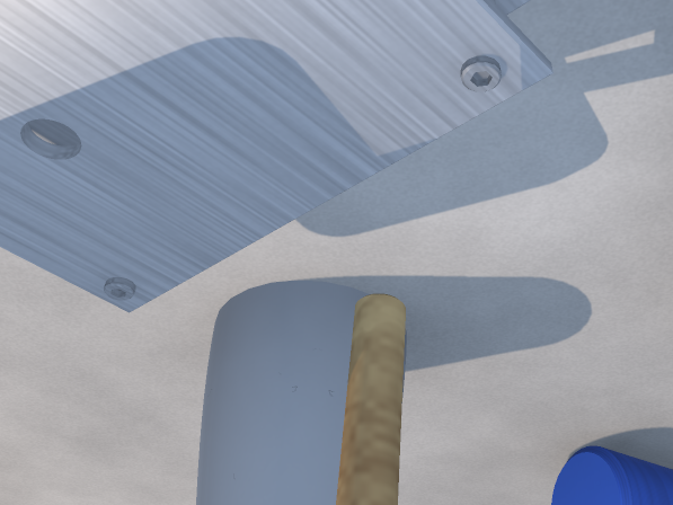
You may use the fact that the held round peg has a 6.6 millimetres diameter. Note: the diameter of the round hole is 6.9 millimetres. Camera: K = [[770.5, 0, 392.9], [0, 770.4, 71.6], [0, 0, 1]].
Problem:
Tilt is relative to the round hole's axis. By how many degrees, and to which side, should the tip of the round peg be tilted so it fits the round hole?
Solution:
2° to the left
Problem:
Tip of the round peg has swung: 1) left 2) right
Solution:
2
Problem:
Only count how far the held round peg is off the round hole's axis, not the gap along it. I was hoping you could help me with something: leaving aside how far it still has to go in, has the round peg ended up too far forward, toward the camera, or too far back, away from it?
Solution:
back
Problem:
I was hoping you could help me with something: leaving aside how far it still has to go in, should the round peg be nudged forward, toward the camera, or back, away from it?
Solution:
forward
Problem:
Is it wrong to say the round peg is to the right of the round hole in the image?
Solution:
No
